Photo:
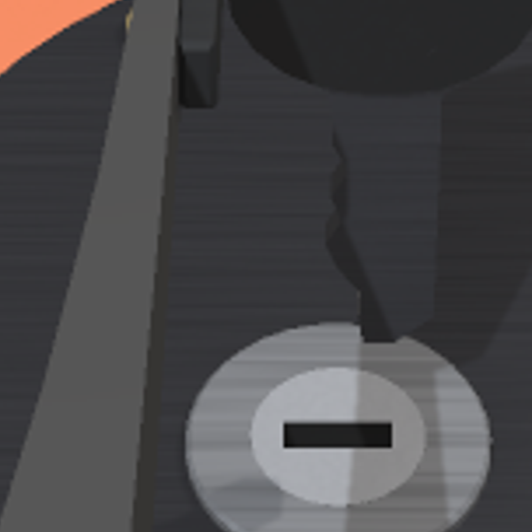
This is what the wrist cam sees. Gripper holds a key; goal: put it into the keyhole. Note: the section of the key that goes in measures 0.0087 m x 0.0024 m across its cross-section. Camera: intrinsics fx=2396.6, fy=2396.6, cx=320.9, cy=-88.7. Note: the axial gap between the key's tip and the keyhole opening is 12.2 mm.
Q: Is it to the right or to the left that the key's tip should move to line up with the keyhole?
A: left
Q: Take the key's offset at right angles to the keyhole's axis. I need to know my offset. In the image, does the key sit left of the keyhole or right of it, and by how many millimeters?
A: Right of it, 3.1 mm
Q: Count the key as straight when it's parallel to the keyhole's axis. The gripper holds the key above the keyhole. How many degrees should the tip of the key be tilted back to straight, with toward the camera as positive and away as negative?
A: -2°
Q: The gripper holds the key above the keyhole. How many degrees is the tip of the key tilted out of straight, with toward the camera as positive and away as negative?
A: +2°
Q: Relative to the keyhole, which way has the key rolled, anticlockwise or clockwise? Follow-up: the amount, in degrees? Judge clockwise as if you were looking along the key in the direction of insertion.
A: 0 degrees
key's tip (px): (378, 331)
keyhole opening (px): (338, 434)
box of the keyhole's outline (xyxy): [283, 421, 392, 448]
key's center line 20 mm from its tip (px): (381, 145)
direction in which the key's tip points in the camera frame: [0.00, 0.81, 0.58]
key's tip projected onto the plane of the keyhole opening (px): (375, 430)
